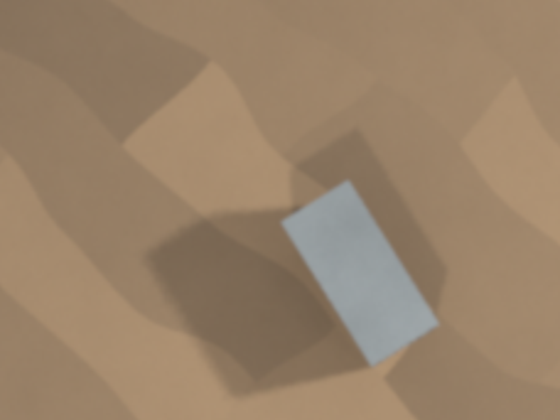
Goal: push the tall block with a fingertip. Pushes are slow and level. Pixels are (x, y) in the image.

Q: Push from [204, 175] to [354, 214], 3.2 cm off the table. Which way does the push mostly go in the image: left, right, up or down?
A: right

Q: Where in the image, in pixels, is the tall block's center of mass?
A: [361, 279]

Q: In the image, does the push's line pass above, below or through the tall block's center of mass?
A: Above it

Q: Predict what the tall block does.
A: It slides, and turns clockwise by about 25° (seen from above).
